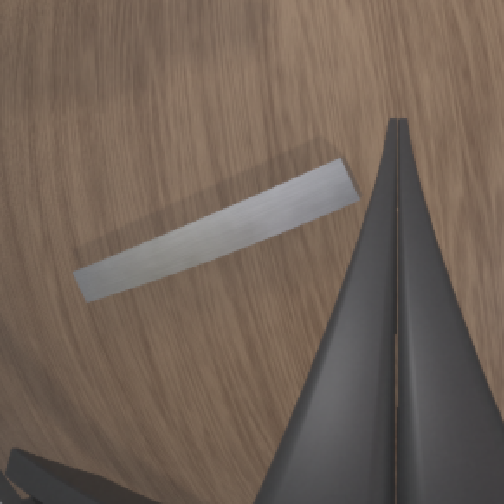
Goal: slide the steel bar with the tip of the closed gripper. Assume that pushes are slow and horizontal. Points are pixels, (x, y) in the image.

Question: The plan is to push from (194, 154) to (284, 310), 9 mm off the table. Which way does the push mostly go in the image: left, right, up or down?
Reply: down

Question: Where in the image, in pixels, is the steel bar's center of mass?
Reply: (189, 245)

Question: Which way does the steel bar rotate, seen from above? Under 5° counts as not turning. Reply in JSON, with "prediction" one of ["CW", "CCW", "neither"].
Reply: {"prediction": "CW"}
